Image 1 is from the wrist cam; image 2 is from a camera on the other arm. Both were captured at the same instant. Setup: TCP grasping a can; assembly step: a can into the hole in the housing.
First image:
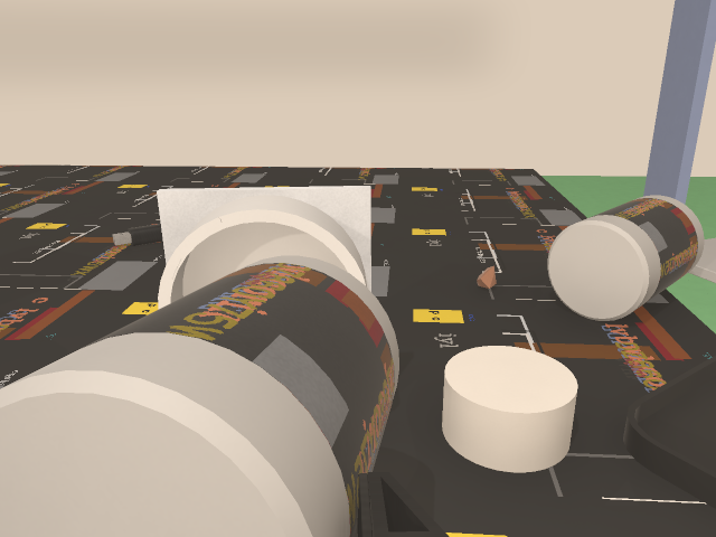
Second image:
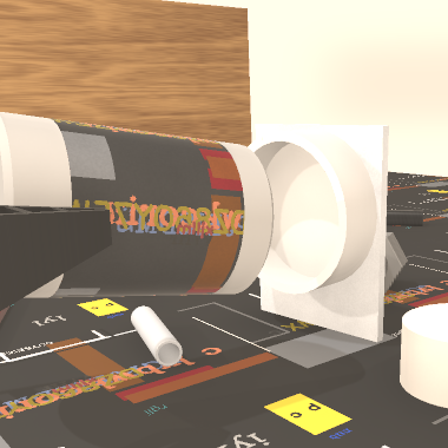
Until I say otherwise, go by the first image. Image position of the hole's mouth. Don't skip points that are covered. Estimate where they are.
(264, 311)
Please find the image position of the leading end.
(297, 355)
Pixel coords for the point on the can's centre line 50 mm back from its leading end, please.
(224, 444)
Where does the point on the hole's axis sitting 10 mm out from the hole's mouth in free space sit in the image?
(261, 324)
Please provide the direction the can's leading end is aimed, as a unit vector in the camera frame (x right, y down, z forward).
[0.16, -0.18, 0.97]
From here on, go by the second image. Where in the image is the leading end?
(235, 220)
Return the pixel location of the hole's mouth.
(283, 214)
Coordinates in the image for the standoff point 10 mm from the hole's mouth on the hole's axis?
(267, 217)
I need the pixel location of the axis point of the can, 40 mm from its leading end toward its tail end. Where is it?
(135, 214)
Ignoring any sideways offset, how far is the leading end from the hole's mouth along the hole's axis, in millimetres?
40.3 mm
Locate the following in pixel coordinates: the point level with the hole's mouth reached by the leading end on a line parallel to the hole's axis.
(306, 207)
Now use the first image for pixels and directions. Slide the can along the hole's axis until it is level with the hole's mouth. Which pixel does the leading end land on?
(304, 297)
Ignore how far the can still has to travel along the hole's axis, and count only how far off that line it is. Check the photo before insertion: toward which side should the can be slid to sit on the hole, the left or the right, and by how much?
The left, 12.3 mm
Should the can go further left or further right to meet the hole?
left
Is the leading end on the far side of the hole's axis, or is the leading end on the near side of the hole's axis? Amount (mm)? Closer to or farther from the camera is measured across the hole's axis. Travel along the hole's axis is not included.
Near side, 7.6 mm
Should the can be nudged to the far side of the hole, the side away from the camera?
Yes
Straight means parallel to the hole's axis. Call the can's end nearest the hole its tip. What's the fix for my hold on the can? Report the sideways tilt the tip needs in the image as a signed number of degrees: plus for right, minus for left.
-14°
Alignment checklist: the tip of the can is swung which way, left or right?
right
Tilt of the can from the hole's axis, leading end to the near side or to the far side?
Far side
